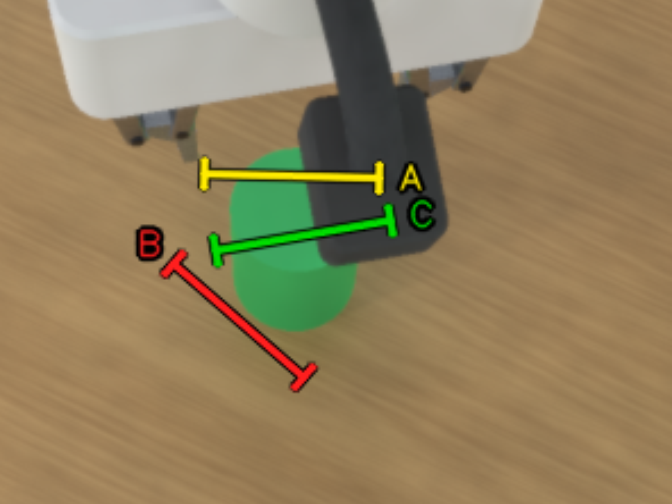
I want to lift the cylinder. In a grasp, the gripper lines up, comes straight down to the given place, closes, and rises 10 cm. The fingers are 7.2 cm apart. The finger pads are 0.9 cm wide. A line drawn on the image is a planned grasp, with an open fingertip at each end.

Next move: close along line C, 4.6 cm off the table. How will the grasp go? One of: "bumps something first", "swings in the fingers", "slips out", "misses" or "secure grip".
secure grip
